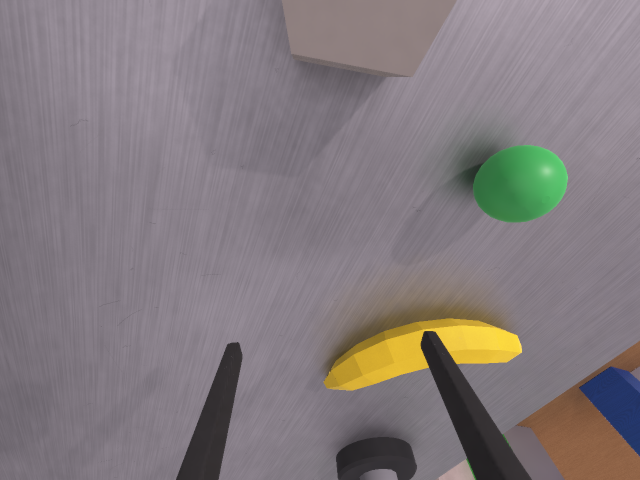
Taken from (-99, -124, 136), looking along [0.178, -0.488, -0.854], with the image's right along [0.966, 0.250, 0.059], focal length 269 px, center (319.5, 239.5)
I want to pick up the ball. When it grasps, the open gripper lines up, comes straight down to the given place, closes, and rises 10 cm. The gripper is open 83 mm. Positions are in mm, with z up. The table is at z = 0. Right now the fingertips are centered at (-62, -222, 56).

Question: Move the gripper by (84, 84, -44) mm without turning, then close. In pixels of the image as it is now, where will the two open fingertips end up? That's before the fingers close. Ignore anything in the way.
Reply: (449, 182) and (609, 177)

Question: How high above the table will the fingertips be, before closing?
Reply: 12 mm

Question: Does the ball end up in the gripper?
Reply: Yes

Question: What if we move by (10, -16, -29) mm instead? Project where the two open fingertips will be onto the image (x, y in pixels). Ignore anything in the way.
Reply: (265, 325) and (406, 317)

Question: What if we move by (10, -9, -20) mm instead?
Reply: (264, 330) and (416, 321)

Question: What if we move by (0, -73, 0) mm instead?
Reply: (227, 429) and (368, 419)

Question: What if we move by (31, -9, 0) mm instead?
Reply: (302, 368) and (468, 357)

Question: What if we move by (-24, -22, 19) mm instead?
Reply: (166, 416) and (365, 402)

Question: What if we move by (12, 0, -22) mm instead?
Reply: (272, 315) and (426, 306)
